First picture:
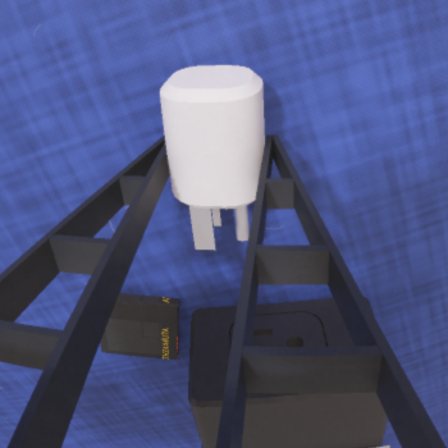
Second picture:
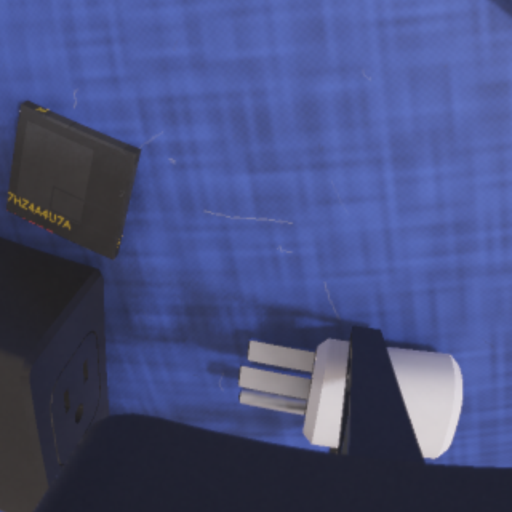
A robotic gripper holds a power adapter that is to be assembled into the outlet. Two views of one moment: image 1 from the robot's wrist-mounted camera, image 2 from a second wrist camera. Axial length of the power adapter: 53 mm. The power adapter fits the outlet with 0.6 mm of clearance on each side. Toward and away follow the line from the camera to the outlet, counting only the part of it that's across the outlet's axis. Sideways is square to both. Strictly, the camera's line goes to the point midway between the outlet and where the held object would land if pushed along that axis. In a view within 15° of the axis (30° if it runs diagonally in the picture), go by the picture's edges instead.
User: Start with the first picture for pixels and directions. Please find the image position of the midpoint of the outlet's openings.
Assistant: [278, 344]
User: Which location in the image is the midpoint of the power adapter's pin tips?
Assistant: [225, 237]
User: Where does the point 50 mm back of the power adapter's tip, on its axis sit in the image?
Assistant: [211, 88]
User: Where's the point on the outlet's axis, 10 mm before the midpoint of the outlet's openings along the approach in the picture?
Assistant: [277, 325]
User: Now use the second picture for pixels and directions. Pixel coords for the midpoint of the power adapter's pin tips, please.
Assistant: [241, 376]
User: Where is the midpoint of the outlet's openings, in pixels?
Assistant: [77, 399]
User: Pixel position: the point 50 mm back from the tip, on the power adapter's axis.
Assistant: [438, 405]
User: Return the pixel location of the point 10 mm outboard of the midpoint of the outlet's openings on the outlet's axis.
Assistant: [113, 410]
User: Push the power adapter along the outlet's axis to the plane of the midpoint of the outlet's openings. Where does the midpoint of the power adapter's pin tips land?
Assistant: [89, 337]
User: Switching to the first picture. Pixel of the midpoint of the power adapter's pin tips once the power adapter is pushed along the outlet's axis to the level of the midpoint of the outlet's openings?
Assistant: [235, 326]
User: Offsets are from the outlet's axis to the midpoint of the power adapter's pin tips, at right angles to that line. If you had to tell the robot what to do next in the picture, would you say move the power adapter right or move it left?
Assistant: I'd say move it right.
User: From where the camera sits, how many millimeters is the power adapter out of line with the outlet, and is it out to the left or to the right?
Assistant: 14.6 mm, to the left
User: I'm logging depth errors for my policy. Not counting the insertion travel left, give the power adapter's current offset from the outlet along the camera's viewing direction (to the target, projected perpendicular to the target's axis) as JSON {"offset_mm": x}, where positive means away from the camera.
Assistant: {"offset_mm": 10.4}
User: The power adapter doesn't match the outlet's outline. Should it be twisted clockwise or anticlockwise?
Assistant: anticlockwise
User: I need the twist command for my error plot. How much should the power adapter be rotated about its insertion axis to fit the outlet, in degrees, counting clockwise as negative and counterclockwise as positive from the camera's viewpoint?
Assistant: 8°
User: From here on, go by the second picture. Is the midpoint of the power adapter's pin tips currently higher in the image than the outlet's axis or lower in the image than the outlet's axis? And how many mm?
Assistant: Higher, 17.6 mm
